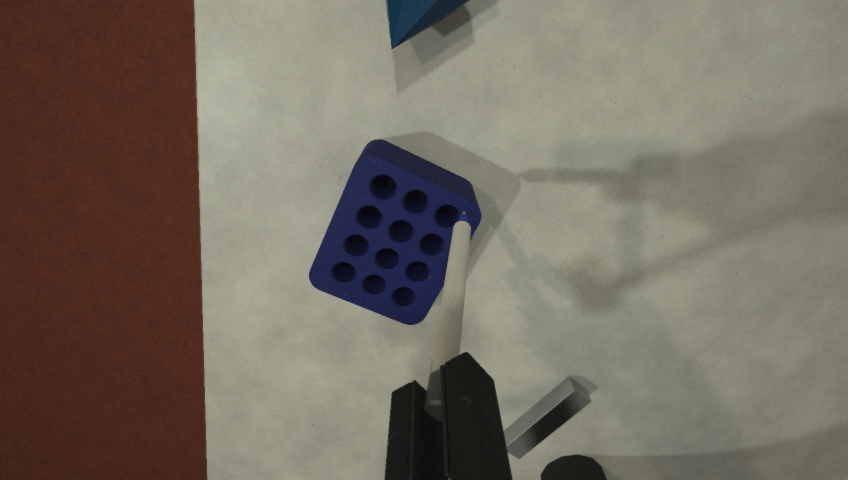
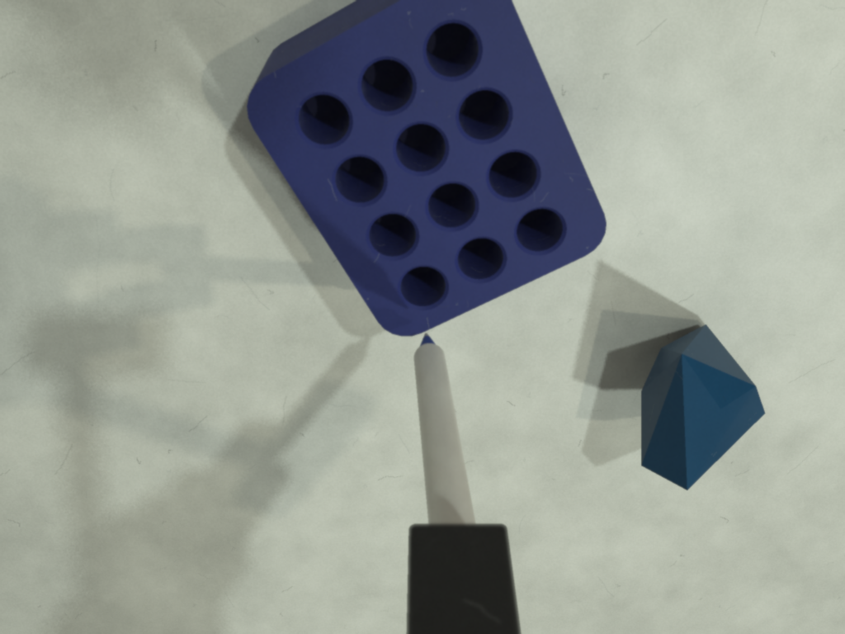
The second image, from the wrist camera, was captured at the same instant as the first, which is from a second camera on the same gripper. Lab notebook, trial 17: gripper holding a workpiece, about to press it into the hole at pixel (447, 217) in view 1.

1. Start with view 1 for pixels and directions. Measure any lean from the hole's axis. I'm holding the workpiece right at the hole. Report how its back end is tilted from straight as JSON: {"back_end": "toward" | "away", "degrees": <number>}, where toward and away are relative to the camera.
{"back_end": "away", "degrees": 4.6}

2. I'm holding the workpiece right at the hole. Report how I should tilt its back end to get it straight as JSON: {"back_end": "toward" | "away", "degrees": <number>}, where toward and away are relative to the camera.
{"back_end": "toward", "degrees": 4.6}

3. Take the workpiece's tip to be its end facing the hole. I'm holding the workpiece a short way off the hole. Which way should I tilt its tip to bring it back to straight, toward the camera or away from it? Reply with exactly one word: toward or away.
away

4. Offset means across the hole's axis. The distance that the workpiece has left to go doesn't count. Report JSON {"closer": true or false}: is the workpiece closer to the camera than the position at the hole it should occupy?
{"closer": true}

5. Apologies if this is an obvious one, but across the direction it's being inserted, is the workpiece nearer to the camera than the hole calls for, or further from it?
nearer

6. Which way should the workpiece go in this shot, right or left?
It should go left.

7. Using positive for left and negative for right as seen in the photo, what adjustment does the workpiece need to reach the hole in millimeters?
+10.8 mm

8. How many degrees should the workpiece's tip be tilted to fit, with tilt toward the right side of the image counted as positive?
-8.7°

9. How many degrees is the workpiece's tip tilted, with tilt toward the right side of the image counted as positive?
8.7°
